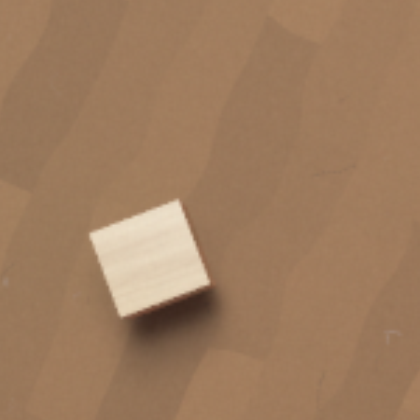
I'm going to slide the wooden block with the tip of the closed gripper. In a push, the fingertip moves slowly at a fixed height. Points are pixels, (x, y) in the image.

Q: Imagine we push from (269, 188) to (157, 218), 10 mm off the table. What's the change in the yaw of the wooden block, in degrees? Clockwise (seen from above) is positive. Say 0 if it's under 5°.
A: -37
